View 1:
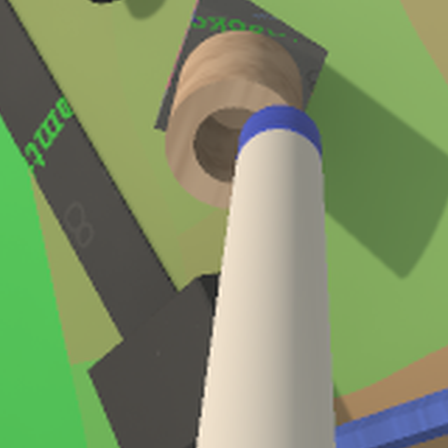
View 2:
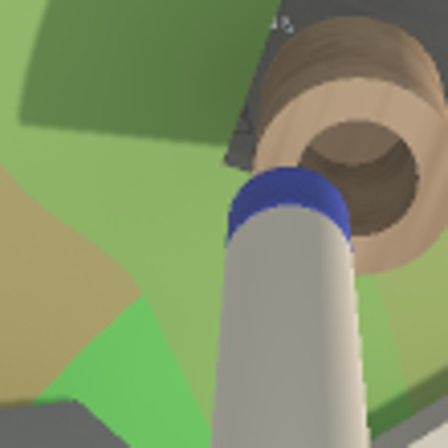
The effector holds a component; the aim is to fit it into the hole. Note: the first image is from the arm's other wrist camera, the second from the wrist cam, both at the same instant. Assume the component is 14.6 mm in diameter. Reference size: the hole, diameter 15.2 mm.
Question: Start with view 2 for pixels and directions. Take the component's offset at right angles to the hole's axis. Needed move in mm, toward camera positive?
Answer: 3 mm
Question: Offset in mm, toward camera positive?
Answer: -3 mm
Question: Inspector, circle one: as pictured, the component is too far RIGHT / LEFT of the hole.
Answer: Left
